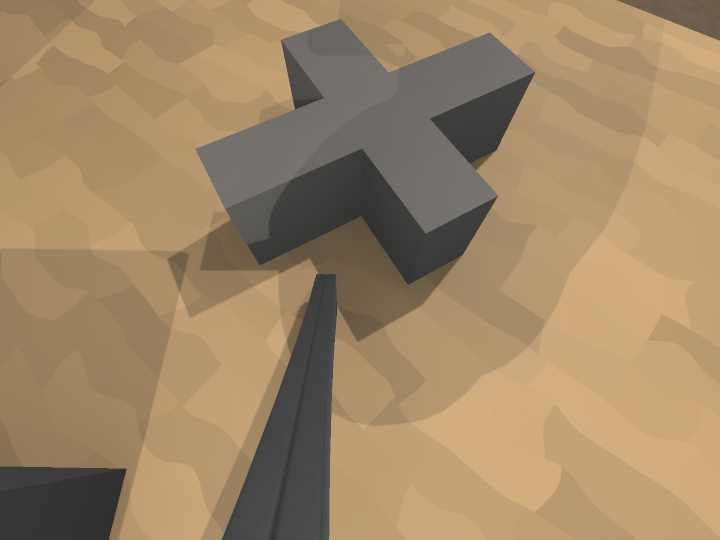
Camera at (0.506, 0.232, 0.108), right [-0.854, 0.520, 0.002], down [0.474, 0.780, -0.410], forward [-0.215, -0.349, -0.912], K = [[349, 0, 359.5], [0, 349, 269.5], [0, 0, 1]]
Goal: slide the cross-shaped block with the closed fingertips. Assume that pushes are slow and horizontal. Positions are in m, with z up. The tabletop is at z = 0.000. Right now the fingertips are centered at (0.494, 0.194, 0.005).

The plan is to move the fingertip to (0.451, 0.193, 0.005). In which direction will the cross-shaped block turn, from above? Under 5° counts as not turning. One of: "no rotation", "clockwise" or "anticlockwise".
anticlockwise
